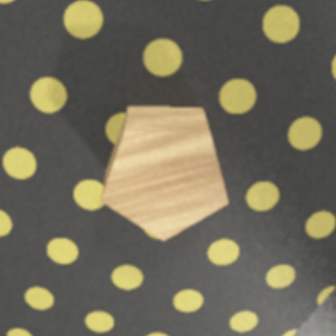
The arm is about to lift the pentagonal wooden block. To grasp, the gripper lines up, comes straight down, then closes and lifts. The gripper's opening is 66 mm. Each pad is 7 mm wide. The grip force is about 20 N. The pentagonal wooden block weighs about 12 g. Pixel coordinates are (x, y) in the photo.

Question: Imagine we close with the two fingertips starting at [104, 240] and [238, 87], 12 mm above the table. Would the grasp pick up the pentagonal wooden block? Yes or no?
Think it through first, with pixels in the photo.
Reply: Way in: clear.
The fingers overlap it by 9 mm from their tips.
Width at the pads: 35 mm
Once gripped, the pads press on it head-on.
Weight: about 12 g
Center of mass: [164, 167], 3 mm horizontally from the middle of where it's gripped
The pads can hold that.
Answer: Yes
